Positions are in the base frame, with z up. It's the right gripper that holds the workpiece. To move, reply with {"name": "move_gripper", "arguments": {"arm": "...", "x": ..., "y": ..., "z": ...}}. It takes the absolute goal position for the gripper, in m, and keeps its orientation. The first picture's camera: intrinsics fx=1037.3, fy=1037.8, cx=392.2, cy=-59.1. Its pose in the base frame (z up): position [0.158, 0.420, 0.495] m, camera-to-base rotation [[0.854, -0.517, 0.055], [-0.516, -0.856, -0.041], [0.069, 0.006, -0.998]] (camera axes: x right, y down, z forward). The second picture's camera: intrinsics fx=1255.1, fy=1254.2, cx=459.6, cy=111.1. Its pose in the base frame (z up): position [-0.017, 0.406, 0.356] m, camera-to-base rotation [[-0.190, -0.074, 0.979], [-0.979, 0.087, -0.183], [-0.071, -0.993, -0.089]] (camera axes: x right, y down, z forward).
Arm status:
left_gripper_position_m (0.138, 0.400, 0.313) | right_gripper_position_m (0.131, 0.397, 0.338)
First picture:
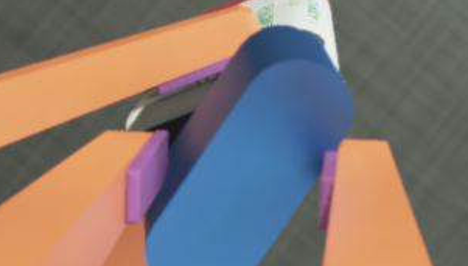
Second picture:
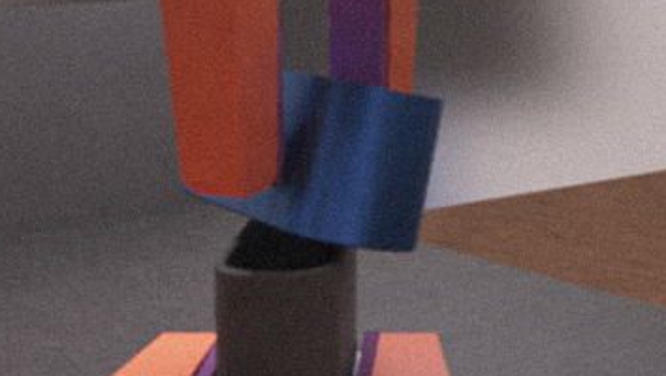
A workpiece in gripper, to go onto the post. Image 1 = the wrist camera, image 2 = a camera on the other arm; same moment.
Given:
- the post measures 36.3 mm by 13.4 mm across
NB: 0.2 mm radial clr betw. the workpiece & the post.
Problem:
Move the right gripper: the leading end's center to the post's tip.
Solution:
{"name": "move_gripper", "arguments": {"arm": "right", "x": 0.129, "y": 0.397, "z": 0.336}}
